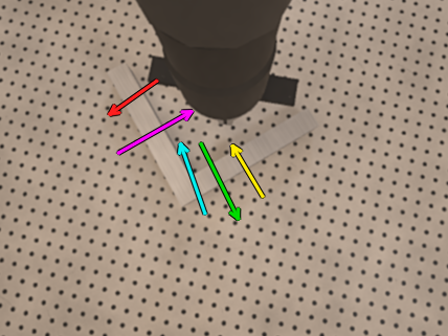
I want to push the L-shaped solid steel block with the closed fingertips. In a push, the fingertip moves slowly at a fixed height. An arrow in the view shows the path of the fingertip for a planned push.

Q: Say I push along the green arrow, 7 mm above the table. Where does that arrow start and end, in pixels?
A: From (201, 143) to (238, 218)

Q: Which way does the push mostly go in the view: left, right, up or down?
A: down

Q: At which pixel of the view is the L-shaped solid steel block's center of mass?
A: (201, 142)

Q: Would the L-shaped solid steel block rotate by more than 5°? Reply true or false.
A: false
